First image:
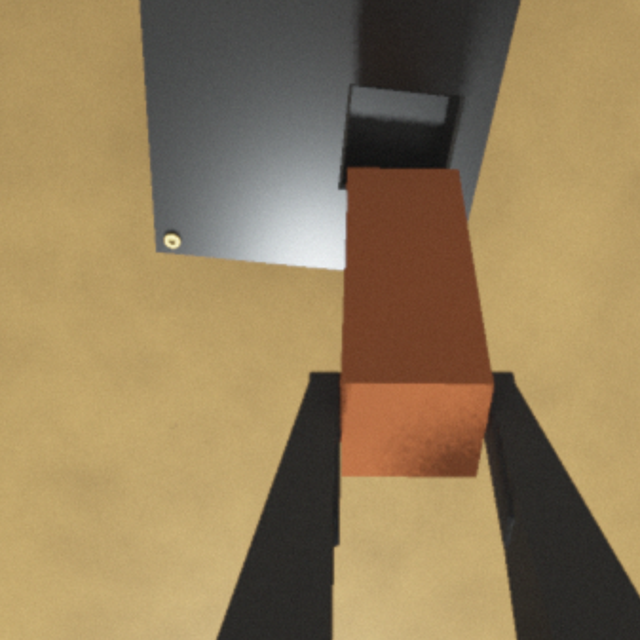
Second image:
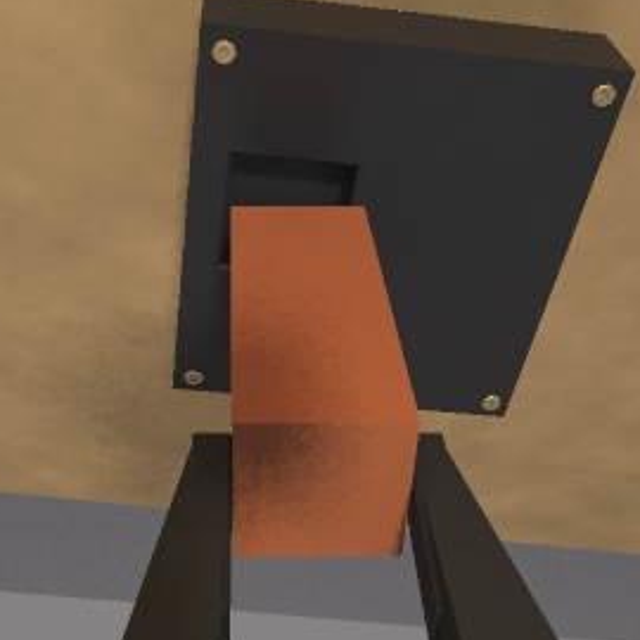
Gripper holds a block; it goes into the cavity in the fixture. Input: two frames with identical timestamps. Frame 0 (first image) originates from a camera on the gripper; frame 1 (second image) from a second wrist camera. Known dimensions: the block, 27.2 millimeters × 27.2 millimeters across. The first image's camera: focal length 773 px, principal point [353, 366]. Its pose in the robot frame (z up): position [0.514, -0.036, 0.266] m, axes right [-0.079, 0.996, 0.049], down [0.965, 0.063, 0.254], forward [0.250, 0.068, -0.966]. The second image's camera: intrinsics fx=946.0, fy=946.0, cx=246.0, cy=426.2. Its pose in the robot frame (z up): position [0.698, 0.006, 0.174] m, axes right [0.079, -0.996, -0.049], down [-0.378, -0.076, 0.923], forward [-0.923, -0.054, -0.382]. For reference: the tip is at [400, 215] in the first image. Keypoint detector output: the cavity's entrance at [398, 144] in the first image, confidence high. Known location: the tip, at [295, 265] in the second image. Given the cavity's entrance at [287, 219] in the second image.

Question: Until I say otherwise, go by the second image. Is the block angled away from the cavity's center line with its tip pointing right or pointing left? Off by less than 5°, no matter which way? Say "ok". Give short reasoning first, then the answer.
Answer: Tip at [295, 265]
50 mm back along its center line: [311, 403]
If it were straight, that would be at [307, 417]
The difference has a component of 5.2 px right
At about 5.8 px/mm, that's 5.2 / 5.8 = 0.9 mm
Its rear end leans asin(0.9 / 50) = 1° that way, so its tip points left
=> ok

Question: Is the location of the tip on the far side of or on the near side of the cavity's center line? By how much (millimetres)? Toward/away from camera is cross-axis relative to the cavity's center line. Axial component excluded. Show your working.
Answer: The second image: tip at [295, 265], cavity at [287, 219]
The first image: tip at [400, 215], cavity at [398, 144]
Let g be the gap along the axis, d the offset away from the second image's camera, and s the offset to the right in the second image
s ≈ 1.1 mm
In the second image it looks 9.8 mm out along the axis: 0.48 g + 0.88 d = 9.8
In the first image it looks 17.4 mm out along the axis: 0.43 g - 0.9 d - 0.04 s = 17.4
Solving: g = 29.8 mm, d = -5.1 mm
=> 5.1 mm to the near side

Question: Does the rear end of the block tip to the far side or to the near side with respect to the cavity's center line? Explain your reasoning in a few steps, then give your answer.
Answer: If it were straight, the block would be seen about 32° from end-on
It's seen about 28° from end-on
Its rear end leans 32 - 28 = 4° to the near side, so its tip points to the far side
=> Near side

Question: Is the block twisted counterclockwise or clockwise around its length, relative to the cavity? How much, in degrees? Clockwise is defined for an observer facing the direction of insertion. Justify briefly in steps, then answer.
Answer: Across its tip, its midline runs from [232, 265] to [359, 265]
Matched to the cavity, that would run from [232, 259] to [358, 271]
So it's rolled about 6° counterclockwise
=> 6° counterclockwise

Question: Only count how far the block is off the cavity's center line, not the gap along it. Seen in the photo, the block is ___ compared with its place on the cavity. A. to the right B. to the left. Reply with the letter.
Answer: A

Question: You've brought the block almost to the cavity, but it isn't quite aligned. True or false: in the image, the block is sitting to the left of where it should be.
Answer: False
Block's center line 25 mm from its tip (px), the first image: [404, 276]
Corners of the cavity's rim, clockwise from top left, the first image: [352, 87], [460, 99], [440, 196], [341, 186]
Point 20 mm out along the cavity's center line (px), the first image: [402, 178]
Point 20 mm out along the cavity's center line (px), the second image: [290, 262]
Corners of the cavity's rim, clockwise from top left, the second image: [233, 155], [359, 168], [337, 276], [221, 265]
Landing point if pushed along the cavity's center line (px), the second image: [290, 199]
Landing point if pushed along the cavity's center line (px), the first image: [395, 162]

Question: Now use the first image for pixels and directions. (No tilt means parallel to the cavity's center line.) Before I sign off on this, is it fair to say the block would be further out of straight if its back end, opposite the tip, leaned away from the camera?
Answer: Yes
